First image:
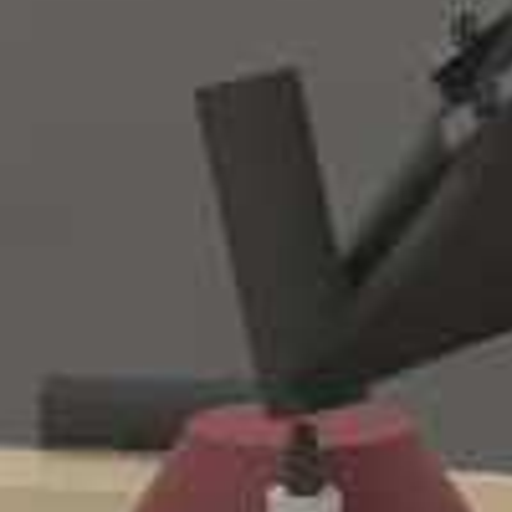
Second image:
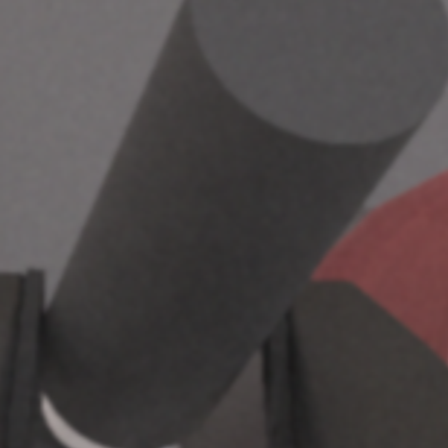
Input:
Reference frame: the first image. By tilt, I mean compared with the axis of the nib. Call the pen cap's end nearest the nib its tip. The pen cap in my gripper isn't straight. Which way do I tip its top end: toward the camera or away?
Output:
Toward the camera.

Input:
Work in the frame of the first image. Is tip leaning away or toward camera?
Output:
toward

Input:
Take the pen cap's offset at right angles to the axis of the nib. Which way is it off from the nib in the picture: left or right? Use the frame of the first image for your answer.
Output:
Right

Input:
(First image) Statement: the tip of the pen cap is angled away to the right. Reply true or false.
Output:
true

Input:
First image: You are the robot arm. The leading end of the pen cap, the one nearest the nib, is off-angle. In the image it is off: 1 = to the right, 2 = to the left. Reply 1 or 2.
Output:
1

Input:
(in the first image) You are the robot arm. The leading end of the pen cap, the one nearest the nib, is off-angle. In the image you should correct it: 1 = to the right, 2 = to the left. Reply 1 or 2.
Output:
2
